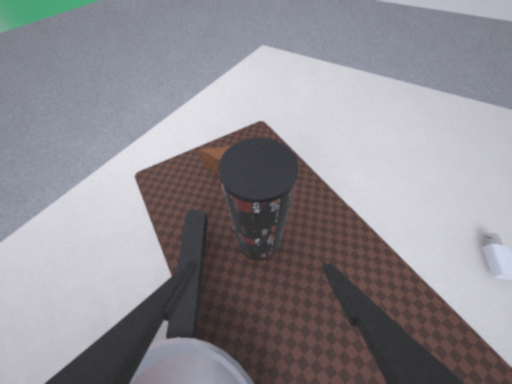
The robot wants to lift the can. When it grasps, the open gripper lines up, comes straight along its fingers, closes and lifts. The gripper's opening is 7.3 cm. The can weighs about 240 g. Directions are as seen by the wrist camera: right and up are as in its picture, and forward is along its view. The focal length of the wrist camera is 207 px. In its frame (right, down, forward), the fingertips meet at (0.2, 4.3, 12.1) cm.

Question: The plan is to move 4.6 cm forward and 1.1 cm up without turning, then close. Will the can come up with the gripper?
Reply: No
